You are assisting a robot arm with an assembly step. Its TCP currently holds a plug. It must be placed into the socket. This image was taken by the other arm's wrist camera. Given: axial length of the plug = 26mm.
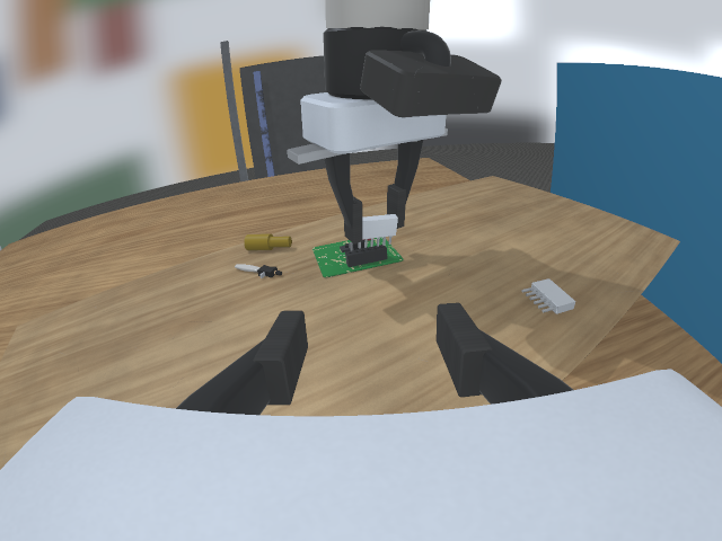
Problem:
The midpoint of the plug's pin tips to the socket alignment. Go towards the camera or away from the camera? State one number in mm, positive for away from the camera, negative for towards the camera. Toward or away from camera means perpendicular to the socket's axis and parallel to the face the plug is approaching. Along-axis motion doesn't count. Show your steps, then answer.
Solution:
Bottom at x=374, y=245, socket at x=366, y=249
Gap along the axis ≈ 1.4 mm
Pushed straight in, it lands at x=374, y=247
Its miss has a component of 1.5 px away from the camera
Scale that way ≈ 0.55 px/mm
Offset = 1.5 / 0.55 = 2.7 mm
Answer: -2.7

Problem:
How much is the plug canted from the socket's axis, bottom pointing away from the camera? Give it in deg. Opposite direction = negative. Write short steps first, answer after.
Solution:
If it were straight, the plug would be seen about 65° from end-on
It's seen about 55° from end-on
Its back end leans 65 - 55 = 10° towards the camera, so its bottom points away from the camera
Answer: 10

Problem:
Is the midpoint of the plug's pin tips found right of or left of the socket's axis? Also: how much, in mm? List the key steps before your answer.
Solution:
Bottom at x=374, y=245, socket at x=366, y=249
Gap along the axis ≈ 1.4 mm
Pushed straight in, it lands at x=374, y=247
Its miss has a component of 9.0 px right
Scale that way ≈ 1.26 px/mm
Offset = 9.0 / 1.26 = 7.1 mm
Answer: 7.1 mm right

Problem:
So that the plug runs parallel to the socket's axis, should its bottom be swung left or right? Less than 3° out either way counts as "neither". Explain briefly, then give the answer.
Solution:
Bottom at x=374, y=245
20 mm back along its center line: x=376, y=224
If it were straight, that would be at x=373, y=222
The difference has a component of 3.3 px right
At about 1.3 px/mm, that's 3.3 / 1.3 = 2.5 mm
Its back end leans asin(2.5 / 20) = 7° that way, so its bottom points left
Answer: Right

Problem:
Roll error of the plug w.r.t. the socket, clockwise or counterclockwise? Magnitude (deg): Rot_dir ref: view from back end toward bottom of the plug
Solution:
1° clockwise

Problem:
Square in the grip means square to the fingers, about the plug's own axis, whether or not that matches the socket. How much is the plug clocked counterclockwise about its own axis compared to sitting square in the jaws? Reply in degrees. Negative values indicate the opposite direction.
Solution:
-18
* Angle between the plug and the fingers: 4°
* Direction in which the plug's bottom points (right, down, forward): [-0.06, 0.77, 0.63]
